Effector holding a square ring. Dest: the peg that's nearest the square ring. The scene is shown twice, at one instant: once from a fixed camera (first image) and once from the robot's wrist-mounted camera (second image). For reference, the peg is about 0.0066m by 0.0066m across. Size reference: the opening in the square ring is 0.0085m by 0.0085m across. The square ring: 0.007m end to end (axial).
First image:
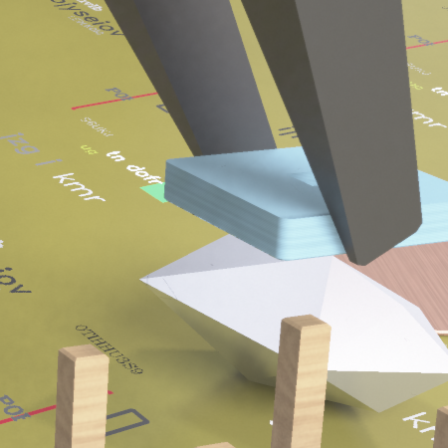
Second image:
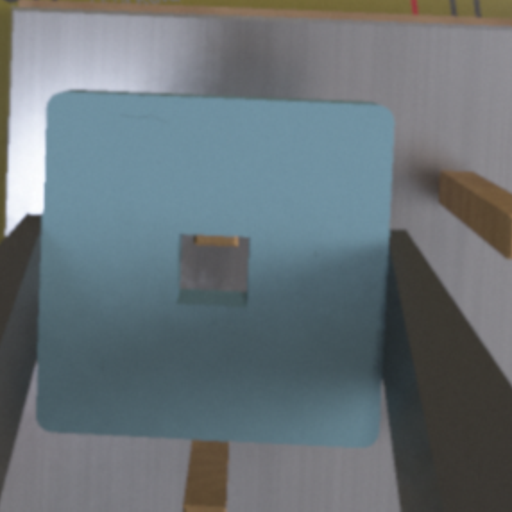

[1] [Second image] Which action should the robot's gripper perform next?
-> It's lined up and straight, so push it straight on.
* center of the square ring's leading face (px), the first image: [315, 217]
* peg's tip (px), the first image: [306, 320]
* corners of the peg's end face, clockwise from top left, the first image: [285, 317], [310, 314], [327, 323], [302, 326]
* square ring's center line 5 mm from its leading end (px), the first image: [317, 190]
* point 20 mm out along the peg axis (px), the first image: [315, 217]
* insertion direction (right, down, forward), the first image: [-0.01, 0.95, 0.33]
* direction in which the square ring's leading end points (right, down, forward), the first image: [-0.02, 0.94, 0.33]
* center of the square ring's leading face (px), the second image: [214, 257]
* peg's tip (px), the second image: [216, 224]
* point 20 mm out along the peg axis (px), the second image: [210, 253]
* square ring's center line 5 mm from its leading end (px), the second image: [213, 266]
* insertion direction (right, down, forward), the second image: [0.03, -0.04, 1.00]
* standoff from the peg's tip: 20.2 mm
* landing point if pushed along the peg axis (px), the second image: [219, 227]
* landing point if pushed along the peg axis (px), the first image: [306, 321]
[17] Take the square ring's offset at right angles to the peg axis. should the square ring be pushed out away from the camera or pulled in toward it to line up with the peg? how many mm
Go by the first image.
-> pushed out away from the camera, 0.6 mm
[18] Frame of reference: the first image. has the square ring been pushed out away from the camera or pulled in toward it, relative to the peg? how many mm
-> pulled in toward the camera, 0.6 mm
